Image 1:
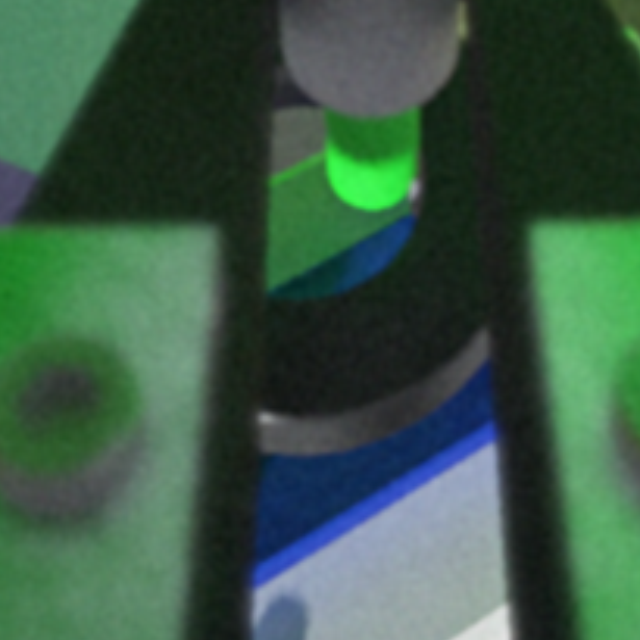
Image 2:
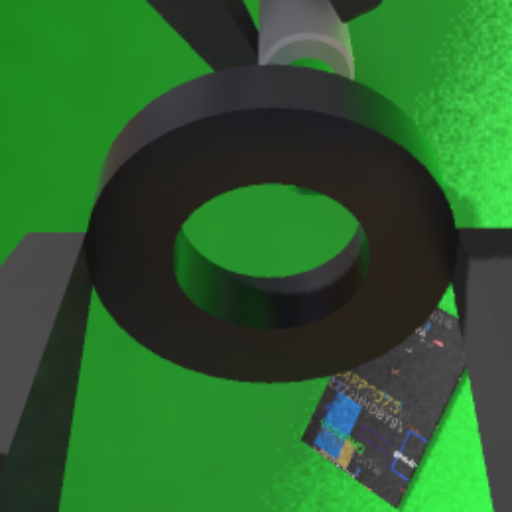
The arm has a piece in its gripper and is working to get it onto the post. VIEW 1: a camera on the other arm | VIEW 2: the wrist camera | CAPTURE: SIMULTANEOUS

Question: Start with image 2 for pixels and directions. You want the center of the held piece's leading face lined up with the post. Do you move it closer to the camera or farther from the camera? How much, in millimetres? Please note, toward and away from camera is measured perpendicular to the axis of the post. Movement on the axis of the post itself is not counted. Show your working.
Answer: Image 2: leading end at [270, 210], post at [315, 177]
Image 1: leading end at [301, 174], post at [372, 170]
Let g be the gap along the axis, d the offset away from image 2's camera, and s the offset to the right in image 2
s ≈ -4.7 mm
In image 2 it looks 2.9 mm out along the axis: 0.62 g + 0.78 d + 0.03 s = 2.9
In image 1 it looks 0.3 mm out along the axis: 0.42 g - 0.81 d - 0.4 s = 0.3
Solving: g = 1.5 mm, d = 2.7 mm
Final answer: 2.7 mm closer
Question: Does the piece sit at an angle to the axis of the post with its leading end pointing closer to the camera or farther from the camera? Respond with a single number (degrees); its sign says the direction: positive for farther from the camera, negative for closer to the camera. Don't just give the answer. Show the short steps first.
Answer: If it were straight, the piece would be seen about 40° from end-on
It's seen about 40° from end-on
Its back end leans 40 - 40 = 0°
Final answer: 0
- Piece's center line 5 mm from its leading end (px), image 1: [304, 202]
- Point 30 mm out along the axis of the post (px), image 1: [375, 319]
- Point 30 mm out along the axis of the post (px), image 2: [336, 438]
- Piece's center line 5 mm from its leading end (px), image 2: [270, 244]
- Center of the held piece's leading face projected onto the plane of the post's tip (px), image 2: [269, 201]
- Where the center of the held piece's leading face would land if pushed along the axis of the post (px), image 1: [300, 166]
